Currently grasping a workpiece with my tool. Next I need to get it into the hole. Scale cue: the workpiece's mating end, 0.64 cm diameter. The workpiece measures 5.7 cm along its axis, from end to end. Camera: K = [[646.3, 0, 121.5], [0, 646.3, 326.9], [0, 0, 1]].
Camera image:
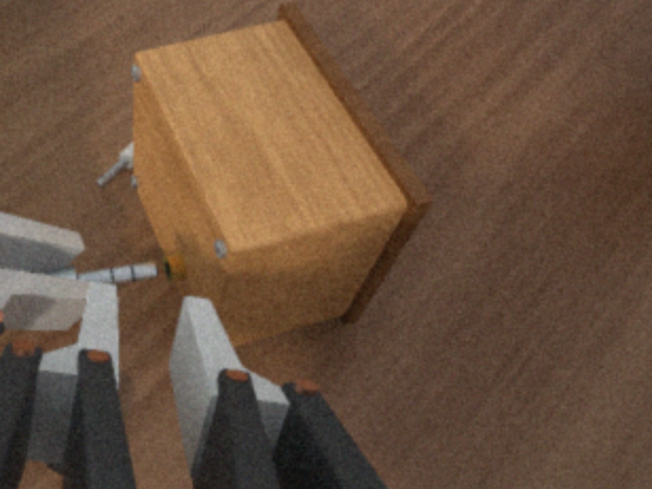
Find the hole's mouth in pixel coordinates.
(167, 269)

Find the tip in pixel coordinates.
(157, 269)

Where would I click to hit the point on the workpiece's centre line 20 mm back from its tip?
(103, 278)

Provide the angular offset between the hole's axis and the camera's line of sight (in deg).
77°

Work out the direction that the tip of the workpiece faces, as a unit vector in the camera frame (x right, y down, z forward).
[0.98, -0.17, 0.10]

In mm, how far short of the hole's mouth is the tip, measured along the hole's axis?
3.1 mm

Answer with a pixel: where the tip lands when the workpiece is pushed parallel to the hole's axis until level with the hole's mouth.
(165, 267)

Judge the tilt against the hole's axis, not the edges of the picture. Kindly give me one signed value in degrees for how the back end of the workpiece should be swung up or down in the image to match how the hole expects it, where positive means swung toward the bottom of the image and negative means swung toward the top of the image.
+6°

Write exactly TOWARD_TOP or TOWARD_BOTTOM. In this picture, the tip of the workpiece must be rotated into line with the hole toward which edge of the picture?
TOWARD_TOP

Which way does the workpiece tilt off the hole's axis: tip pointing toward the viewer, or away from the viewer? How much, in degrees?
Unclear from this view: probably between 16° toward and 13° away. A closer look or another angle would help.

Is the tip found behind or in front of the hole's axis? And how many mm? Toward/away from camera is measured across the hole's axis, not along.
Can't tell exactly from this view: somewhere between 1.0 mm in front and 13.0 mm behind. A closer look or another angle would help.

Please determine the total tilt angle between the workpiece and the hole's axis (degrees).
6°
